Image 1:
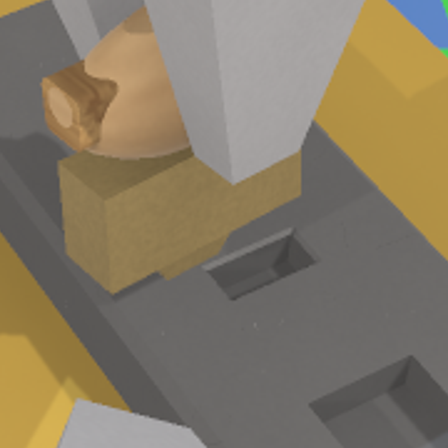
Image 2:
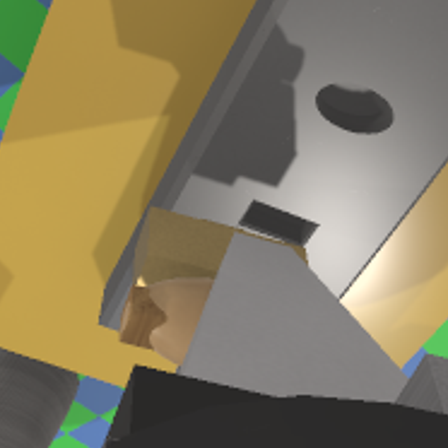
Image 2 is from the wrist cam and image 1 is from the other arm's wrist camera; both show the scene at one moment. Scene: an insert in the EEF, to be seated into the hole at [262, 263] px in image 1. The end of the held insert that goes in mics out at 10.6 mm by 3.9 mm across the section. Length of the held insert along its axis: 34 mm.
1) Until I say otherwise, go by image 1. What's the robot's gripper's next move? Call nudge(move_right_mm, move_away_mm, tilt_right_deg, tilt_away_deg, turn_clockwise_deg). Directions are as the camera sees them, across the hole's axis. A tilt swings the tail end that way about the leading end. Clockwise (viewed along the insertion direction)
nudge(8.8, 6.8, 5, -7, 5)
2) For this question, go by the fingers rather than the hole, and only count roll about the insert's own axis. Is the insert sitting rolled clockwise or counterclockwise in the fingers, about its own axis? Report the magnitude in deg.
0 degrees
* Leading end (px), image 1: (185, 261)
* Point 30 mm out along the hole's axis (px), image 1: (284, 75)
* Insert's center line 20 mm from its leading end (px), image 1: (179, 119)
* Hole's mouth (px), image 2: (278, 224)
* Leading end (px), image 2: (219, 230)
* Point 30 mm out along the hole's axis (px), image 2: (281, 354)
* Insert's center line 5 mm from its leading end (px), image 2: (220, 247)
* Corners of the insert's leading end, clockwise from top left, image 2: (201, 218), (242, 229), (237, 242), (196, 231)
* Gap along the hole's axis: 6.9 mm
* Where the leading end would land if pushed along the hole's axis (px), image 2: (220, 203)
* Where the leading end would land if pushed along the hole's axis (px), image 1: (183, 300)
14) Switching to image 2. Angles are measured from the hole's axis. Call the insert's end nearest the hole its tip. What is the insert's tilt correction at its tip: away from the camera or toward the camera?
The tip needs 8° toward the camera.
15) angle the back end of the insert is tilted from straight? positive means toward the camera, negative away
+8°
